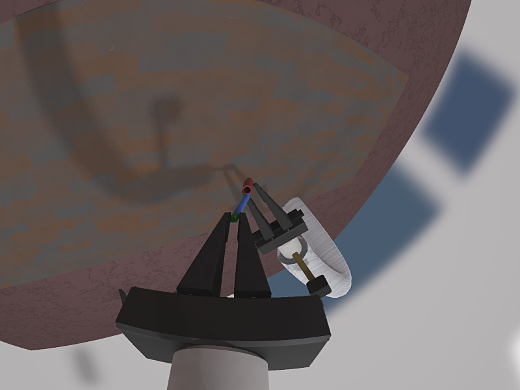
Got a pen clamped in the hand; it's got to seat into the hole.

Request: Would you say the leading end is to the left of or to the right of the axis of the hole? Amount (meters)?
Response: right, 0.004 m

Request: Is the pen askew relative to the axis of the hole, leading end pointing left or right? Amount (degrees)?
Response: right, 5°

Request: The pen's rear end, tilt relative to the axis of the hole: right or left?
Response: left

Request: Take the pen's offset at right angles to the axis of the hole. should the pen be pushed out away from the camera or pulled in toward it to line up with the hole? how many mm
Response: pulled in toward the camera, 3 mm

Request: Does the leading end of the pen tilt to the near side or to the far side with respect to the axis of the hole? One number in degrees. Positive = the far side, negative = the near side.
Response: 5

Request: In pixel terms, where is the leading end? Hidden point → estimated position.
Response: (249, 192)

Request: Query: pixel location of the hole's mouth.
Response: (247, 190)

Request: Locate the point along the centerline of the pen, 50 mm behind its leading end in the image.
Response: (243, 201)

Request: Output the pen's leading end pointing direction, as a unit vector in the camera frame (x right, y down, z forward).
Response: [0.08, -0.23, 0.97]

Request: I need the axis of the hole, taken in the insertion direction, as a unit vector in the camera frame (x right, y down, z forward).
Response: [0.02, -0.34, 0.94]

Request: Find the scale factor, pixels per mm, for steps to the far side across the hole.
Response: 0.6

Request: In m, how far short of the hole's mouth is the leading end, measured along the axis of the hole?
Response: Unclear from this far: about 0.000 to 0.013 m. A closer look would help.

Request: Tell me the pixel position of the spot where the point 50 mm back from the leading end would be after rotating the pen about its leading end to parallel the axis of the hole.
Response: (246, 205)

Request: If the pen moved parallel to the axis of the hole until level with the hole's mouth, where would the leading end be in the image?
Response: (249, 192)
